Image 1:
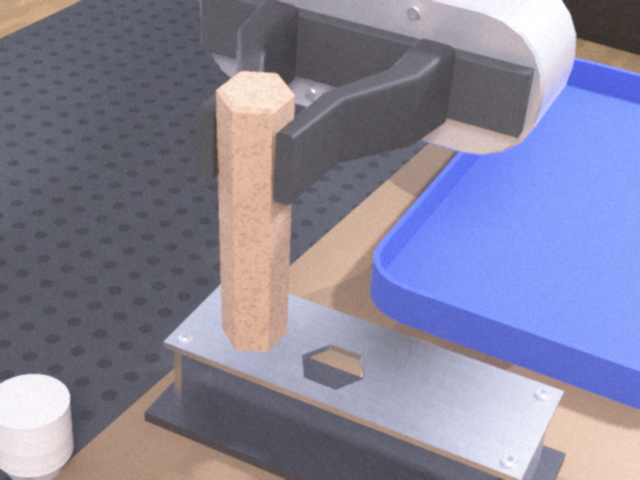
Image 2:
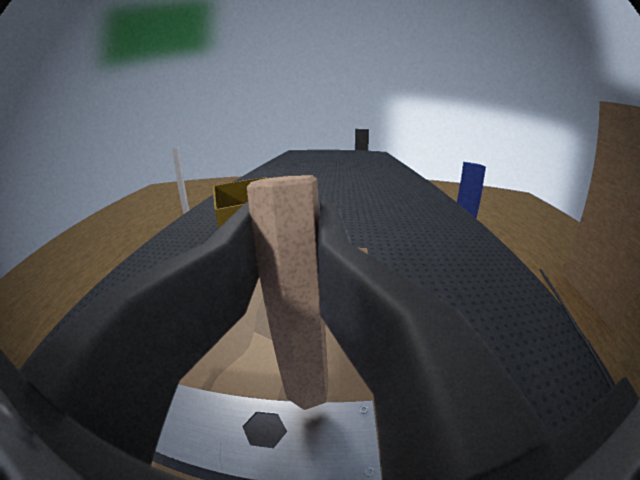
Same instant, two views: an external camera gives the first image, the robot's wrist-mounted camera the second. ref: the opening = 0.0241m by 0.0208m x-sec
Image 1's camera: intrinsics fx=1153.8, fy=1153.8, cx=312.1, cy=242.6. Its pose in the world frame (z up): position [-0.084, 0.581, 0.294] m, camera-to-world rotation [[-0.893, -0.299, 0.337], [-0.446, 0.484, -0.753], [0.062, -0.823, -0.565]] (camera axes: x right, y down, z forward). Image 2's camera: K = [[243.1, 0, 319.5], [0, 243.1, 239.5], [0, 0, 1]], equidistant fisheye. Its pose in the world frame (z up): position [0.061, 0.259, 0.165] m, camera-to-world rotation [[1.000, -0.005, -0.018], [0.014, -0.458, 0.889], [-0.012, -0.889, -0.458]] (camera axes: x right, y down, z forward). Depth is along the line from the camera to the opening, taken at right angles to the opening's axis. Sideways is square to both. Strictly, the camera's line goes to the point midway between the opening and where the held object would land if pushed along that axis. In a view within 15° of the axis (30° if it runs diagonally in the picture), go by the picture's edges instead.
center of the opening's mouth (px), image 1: x=333, y=366
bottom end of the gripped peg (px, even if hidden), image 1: x=254, y=332
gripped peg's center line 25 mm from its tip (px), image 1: x=254, y=278
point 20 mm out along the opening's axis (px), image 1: x=337, y=320
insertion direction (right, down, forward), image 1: [-0.06, 0.82, 0.57]
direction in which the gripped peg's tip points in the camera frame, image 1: [-0.04, 0.73, 0.68]
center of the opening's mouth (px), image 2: x=264, y=429
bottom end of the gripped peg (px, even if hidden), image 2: x=308, y=393
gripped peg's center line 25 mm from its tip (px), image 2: x=303, y=360
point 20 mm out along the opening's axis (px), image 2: x=255, y=416
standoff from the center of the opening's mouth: 16.6 mm
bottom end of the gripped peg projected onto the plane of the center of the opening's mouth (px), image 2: x=309, y=406
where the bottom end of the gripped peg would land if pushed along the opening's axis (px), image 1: x=252, y=370

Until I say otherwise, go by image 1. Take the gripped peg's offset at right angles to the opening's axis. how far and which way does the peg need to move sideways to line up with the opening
27.2 mm right

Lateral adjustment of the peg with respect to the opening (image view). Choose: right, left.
Right

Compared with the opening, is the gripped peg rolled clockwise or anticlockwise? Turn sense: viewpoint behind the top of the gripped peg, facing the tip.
anticlockwise

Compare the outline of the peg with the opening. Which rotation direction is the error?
Counterclockwise

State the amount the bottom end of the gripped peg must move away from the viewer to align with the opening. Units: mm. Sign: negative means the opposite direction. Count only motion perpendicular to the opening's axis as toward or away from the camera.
4.9

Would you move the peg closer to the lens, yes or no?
No

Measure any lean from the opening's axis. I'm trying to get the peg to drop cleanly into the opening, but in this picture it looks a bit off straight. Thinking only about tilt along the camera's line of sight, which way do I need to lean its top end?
Away from the camera

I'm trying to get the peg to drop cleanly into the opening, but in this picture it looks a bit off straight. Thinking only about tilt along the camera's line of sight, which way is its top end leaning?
Toward the camera

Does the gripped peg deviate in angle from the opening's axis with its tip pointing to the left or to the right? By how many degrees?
1° right

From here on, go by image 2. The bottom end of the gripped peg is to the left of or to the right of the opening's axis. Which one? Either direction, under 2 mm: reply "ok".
right

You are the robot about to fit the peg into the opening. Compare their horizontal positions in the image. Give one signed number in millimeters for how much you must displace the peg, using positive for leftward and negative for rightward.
+26.9 mm
